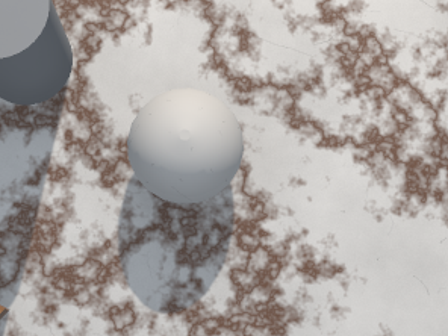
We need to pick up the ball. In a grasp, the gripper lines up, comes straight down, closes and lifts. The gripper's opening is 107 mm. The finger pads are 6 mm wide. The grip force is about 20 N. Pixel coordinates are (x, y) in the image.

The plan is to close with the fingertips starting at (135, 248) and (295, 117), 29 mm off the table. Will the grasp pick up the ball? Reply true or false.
false
